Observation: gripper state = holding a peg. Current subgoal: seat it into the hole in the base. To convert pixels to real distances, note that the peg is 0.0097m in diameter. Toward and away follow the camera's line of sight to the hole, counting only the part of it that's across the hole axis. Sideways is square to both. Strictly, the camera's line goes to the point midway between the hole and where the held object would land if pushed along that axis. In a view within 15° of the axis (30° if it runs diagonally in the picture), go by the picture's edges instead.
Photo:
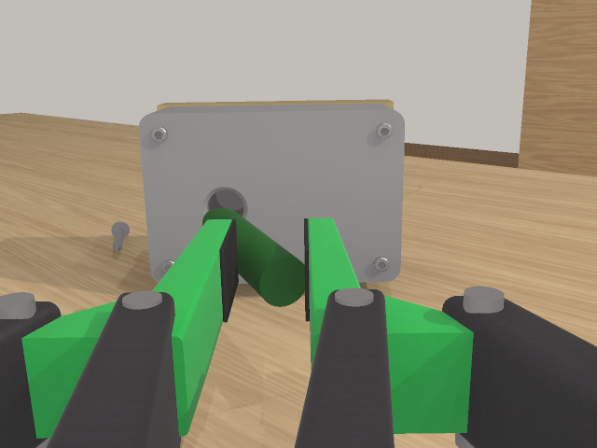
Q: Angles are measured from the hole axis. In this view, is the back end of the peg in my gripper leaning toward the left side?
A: No
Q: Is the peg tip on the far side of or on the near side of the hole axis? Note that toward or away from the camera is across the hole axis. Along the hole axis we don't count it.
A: Near side
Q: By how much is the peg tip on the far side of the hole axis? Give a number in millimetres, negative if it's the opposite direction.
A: -2.0
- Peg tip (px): (215, 221)
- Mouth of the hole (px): (225, 209)
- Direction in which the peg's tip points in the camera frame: [-0.43, -0.27, 0.86]
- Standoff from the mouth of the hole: 21.1 mm
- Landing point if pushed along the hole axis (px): (225, 201)
